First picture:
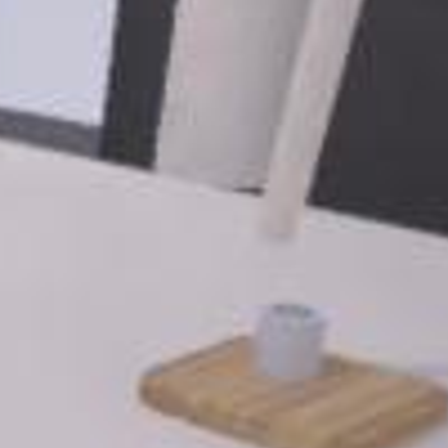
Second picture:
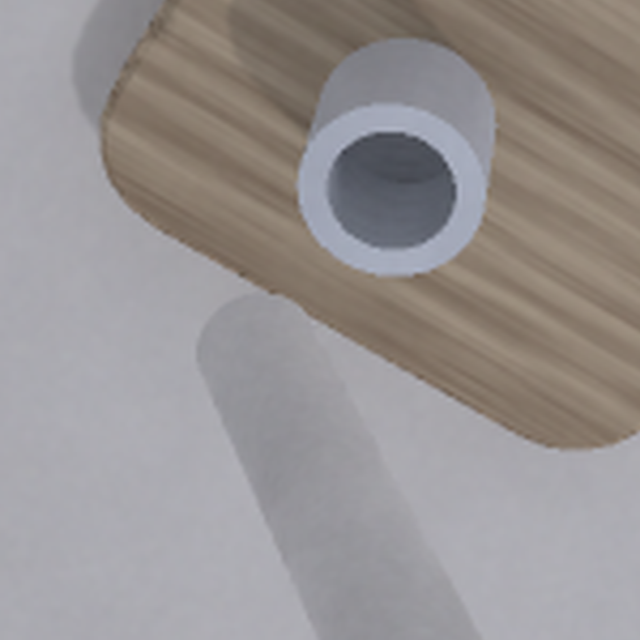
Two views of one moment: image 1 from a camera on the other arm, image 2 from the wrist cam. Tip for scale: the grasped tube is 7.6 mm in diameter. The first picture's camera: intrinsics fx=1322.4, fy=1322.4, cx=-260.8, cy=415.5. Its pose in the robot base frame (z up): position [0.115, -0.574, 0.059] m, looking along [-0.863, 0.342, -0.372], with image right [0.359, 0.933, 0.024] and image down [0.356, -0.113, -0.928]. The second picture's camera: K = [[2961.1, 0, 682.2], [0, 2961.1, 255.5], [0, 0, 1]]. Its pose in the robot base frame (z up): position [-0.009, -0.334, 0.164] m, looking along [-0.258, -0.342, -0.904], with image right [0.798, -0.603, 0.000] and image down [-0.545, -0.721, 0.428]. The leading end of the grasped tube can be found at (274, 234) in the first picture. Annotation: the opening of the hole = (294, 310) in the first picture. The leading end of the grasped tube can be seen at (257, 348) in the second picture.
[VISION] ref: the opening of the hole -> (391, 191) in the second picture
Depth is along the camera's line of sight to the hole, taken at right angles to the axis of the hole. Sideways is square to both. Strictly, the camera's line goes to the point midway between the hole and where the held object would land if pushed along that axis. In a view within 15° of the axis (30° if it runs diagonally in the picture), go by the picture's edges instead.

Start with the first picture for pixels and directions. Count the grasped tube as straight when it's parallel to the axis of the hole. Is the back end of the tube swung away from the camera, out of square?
No
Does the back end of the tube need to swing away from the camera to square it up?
Yes
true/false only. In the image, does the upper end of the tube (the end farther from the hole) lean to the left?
false
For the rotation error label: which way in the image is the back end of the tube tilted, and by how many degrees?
Right, 4°
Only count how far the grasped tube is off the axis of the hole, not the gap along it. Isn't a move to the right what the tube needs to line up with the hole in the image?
Yes
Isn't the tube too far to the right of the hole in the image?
No
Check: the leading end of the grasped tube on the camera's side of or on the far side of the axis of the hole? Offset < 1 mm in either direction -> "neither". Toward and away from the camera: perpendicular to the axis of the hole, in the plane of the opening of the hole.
far side
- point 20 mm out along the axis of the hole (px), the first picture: (313, 207)
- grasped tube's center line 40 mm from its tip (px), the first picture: (326, 39)
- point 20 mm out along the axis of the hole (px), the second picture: (361, 328)
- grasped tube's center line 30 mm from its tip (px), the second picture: (366, 573)
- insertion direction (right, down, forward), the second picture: [0.00, -0.43, 0.90]
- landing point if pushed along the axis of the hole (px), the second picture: (281, 261)
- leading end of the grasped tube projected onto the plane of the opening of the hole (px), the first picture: (262, 297)
